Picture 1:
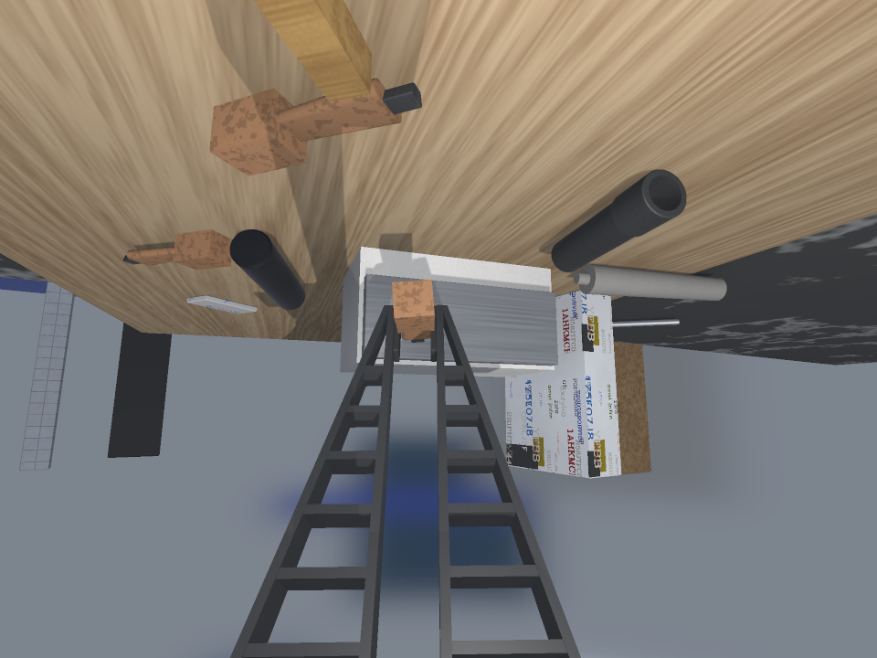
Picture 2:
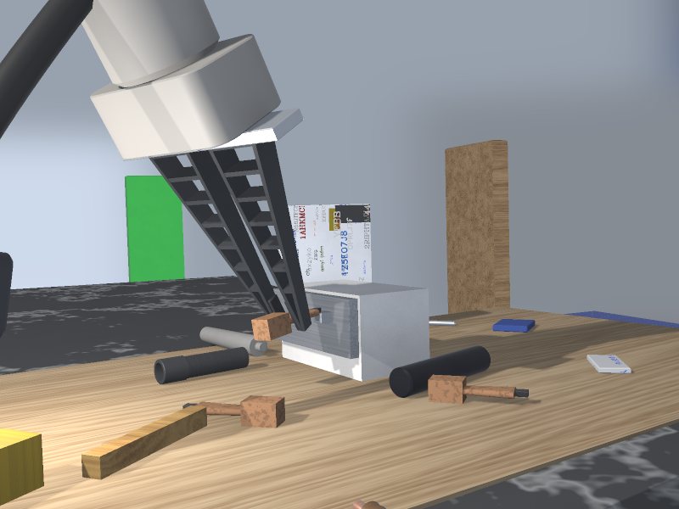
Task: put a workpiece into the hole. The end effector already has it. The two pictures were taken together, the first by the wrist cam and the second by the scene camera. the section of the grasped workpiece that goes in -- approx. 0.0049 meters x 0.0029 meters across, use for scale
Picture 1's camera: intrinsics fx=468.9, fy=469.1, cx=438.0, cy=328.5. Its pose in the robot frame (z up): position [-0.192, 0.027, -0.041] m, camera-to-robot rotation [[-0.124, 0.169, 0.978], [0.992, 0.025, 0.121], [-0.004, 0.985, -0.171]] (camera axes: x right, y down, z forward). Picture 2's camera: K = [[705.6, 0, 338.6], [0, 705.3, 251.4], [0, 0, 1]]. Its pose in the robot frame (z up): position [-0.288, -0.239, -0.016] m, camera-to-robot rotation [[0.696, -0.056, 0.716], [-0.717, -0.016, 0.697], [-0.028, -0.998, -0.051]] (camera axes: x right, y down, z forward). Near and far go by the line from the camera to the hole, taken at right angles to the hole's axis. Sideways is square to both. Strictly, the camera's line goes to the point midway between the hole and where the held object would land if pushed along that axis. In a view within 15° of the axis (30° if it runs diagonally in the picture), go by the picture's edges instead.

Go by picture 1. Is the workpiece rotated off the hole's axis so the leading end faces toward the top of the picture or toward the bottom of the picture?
Down
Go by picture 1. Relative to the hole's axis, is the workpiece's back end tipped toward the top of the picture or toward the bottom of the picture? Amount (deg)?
Up, 14°
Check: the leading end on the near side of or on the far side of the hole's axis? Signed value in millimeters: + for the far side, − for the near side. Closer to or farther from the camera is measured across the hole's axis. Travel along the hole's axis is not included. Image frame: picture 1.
-4.7
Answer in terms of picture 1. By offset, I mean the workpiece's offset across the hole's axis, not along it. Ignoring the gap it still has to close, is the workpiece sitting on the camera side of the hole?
Yes
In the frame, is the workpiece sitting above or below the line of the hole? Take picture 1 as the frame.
Below
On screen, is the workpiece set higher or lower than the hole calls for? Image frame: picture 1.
lower
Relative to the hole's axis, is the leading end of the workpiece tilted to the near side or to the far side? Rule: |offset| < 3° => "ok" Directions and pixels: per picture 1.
Far side
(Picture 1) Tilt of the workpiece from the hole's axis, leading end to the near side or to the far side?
Far side
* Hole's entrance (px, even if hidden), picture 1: (424, 327)
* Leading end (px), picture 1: (417, 338)
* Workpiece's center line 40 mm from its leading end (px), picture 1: (413, 305)
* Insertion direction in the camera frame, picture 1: [-0.33, 0.16, 0.93]
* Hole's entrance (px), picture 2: (317, 317)
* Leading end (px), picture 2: (318, 310)
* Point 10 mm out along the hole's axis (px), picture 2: (301, 319)
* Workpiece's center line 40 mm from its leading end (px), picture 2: (269, 327)
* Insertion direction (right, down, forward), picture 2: [0.83, -0.05, 0.55]
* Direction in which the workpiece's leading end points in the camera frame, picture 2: [0.61, -0.15, 0.78]
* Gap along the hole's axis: 0.7 mm
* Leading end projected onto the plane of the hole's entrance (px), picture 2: (319, 310)
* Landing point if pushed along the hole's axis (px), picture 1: (417, 339)
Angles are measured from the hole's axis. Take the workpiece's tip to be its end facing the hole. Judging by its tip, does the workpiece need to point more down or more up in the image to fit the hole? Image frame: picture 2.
down
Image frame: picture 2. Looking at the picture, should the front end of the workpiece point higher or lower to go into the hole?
lower
